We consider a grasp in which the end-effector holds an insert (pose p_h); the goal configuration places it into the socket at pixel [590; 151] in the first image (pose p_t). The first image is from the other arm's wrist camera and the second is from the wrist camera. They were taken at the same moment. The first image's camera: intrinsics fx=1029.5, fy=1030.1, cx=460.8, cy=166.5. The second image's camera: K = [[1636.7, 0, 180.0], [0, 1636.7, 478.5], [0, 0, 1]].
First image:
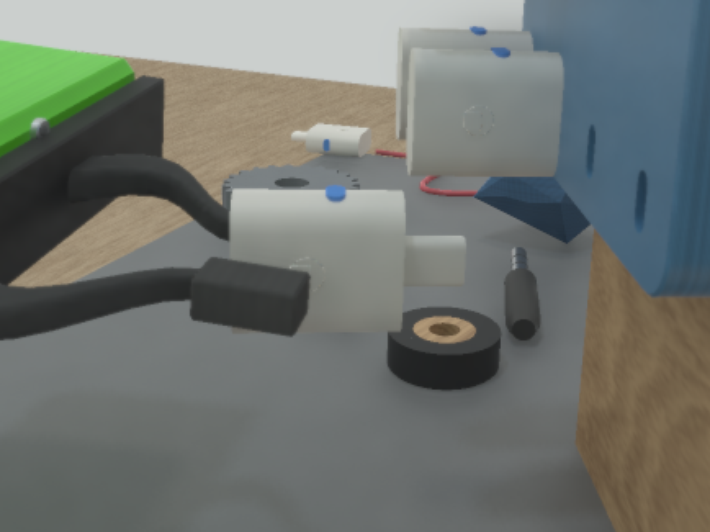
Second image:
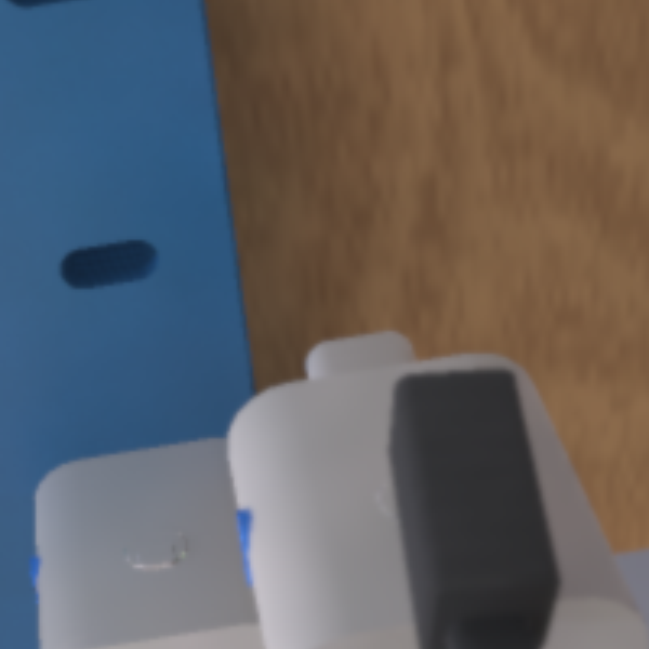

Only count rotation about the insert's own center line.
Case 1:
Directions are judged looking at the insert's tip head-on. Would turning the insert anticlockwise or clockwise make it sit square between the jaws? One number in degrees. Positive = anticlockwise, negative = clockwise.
4
